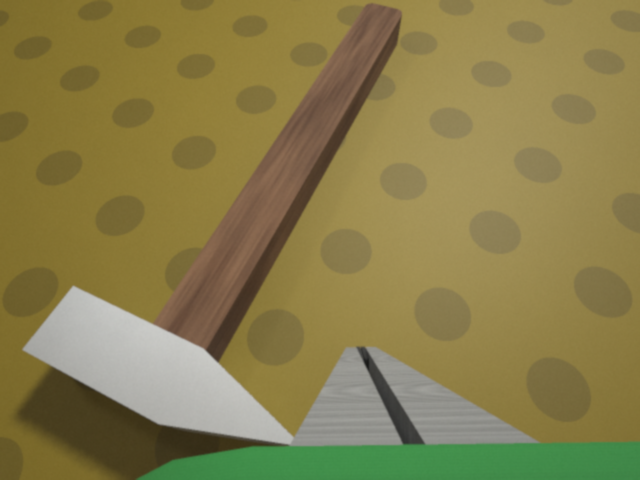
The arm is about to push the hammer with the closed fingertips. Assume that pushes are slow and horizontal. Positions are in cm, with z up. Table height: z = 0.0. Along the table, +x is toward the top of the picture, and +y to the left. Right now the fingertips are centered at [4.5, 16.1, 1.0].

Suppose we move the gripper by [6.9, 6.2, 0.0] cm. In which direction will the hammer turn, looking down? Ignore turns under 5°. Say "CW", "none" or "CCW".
CCW
